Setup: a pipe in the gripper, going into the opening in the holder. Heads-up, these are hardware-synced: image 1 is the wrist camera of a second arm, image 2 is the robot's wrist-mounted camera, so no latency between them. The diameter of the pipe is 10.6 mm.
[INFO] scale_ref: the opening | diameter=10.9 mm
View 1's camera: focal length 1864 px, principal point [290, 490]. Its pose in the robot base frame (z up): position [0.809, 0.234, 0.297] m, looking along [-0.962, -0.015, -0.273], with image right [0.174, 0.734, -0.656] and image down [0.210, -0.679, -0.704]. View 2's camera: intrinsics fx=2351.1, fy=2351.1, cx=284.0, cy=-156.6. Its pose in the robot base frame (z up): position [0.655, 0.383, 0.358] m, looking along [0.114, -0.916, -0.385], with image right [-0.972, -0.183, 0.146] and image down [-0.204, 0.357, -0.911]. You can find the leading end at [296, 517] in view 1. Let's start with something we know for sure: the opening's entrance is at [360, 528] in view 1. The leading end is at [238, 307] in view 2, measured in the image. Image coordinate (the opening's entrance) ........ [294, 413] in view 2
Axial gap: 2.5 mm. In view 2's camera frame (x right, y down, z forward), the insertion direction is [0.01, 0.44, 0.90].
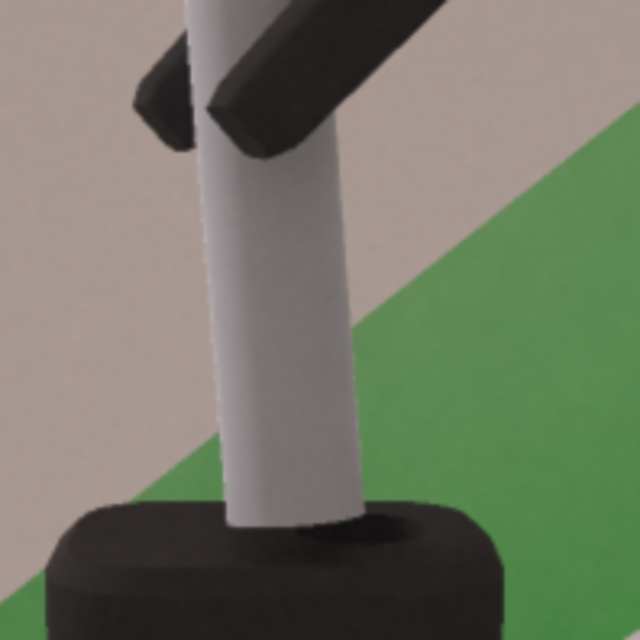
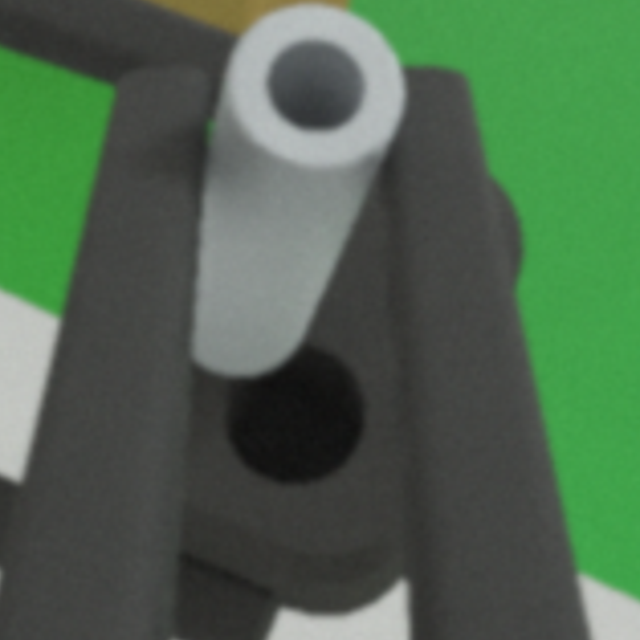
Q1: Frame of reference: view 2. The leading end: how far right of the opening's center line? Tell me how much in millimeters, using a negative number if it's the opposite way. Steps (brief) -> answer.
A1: Leading end at [238, 307], opening at [294, 413]
Gap along the axis ≈ 2.5 mm
Pushed straight in, it lands at [239, 315]
Its miss has a component of 55.3 px left
Scale that way ≈ 12.99 px/mm
Offset = 55.3 / 12.99 = 4.3 mm
=> -4.3
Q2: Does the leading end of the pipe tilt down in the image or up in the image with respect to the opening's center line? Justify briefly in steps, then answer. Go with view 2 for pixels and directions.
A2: Leading end at [238, 307]
30 mm back along its center line: [284, 174]
If it were straight, that would be at [224, 185]
The difference has a component of 11.9 px up in the image
At about 14.69 px/mm, that's 11.9 / 14.69 = 0.8 mm
Its back end leans asin(0.8 / 30) = 2° that way, so its leading end points down in the image
=> Down
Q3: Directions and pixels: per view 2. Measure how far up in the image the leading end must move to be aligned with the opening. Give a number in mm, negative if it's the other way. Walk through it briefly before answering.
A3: Leading end at [238, 307], opening at [294, 413]
Gap along the axis ≈ 2.5 mm
Pushed straight in, it lands at [239, 315]
Its miss has a component of 97.7 px up in the image
Scale that way ≈ 12.93 px/mm
Offset = 97.7 / 12.93 = 7.6 mm
=> -7.6
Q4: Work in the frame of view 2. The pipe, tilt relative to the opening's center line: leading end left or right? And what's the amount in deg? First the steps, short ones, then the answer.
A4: Leading end at [238, 307]
30 mm back along its center line: [284, 174]
If it were straight, that would be at [224, 185]
The difference has a component of 60.2 px right
At about 15.3 px/mm, that's 60.2 / 15.3 = 3.9 mm
Its back end leans asin(3.9 / 30) = 7° that way, so its leading end points left
=> Left, 7°
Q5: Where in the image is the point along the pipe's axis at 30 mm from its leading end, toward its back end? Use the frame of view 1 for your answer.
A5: [265, 123]
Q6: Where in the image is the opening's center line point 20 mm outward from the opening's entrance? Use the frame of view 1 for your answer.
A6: [362, 281]
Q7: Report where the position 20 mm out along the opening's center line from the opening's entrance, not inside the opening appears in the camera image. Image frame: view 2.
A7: [291, 347]
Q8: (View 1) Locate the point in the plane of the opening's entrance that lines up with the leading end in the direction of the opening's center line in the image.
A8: [295, 549]
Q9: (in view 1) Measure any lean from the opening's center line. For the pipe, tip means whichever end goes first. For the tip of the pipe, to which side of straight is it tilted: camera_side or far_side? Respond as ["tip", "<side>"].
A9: ["tip", "camera_side"]
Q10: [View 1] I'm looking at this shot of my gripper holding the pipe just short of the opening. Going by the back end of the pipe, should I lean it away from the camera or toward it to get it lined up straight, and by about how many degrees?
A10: Toward the camera, 6°
